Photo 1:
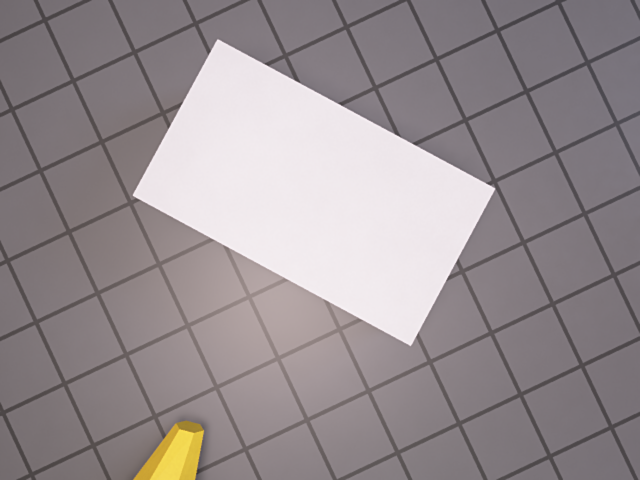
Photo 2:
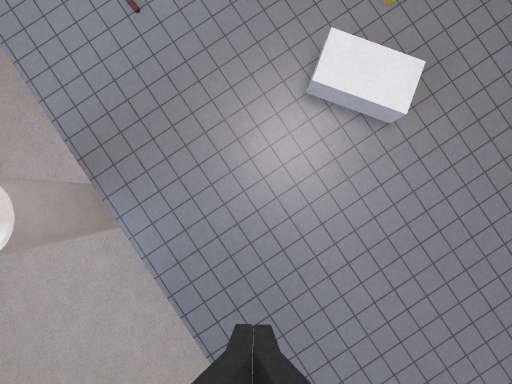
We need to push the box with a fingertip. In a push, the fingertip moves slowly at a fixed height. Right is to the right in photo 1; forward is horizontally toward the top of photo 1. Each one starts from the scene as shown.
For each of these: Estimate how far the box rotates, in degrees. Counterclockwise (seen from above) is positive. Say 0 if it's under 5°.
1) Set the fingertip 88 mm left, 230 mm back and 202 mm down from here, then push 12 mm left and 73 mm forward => 21
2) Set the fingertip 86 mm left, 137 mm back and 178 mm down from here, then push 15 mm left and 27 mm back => -19
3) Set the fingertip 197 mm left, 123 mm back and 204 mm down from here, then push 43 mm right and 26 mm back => 0
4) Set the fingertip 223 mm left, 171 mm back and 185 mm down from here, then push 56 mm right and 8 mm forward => -16
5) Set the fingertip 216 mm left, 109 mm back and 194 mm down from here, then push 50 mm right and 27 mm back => 0
